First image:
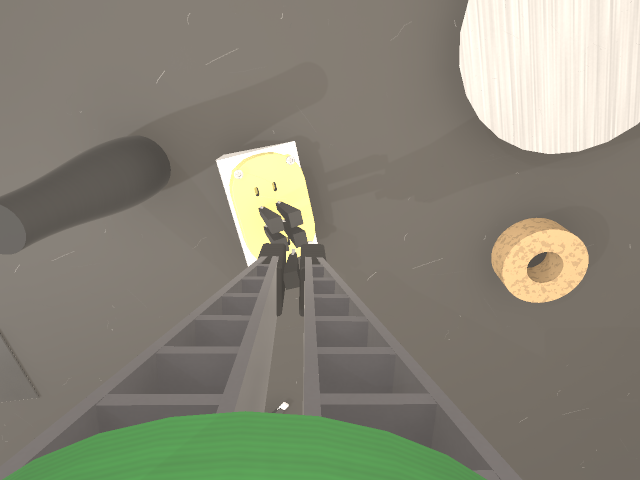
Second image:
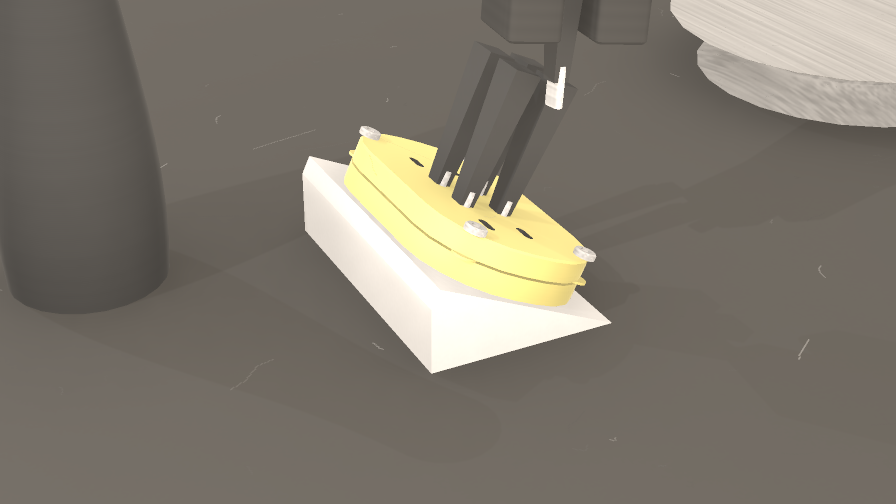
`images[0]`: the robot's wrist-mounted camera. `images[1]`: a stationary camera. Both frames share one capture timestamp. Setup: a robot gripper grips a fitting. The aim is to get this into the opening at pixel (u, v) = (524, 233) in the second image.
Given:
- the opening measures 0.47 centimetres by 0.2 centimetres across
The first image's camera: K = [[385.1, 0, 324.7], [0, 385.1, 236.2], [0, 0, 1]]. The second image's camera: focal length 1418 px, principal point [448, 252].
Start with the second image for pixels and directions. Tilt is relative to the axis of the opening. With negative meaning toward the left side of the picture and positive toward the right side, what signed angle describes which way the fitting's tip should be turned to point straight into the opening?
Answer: -18°
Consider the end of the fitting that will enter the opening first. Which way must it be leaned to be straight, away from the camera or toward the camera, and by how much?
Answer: Toward the camera, 7°
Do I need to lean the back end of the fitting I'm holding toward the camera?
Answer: No.
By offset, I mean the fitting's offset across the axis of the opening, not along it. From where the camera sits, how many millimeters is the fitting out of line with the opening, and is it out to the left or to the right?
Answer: 5 mm, to the left
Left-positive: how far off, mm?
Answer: 5 mm
